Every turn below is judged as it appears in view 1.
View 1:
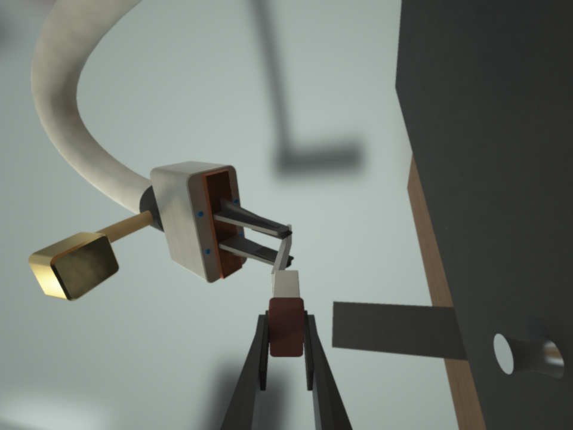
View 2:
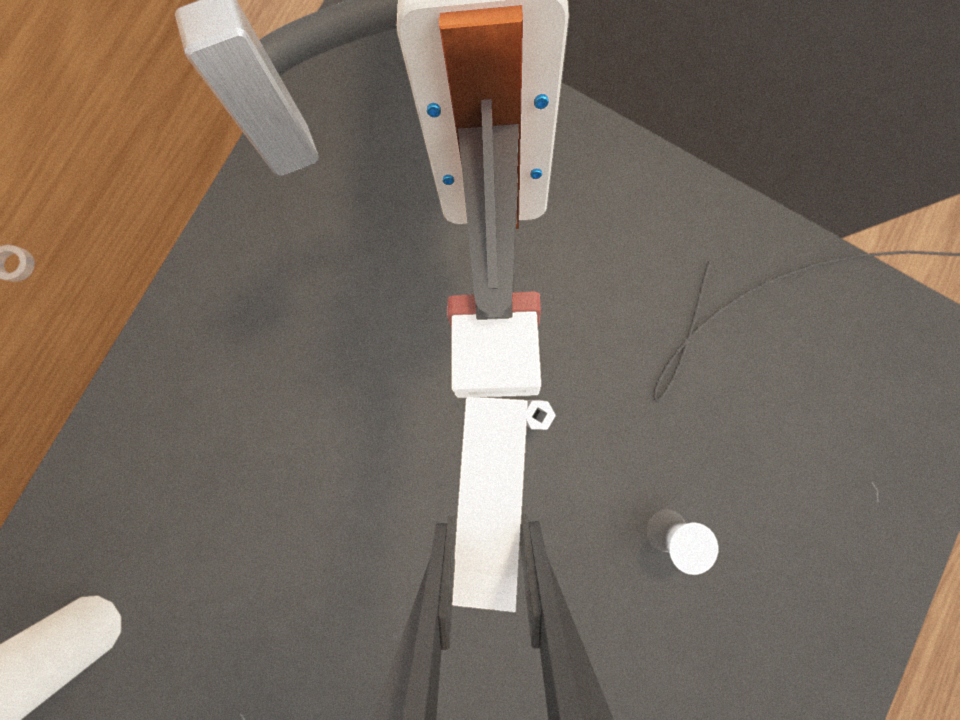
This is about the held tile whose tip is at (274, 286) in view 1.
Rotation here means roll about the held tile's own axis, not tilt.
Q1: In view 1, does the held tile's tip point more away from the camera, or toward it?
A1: toward

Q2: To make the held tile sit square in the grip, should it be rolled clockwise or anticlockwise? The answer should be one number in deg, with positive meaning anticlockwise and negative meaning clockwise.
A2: +4
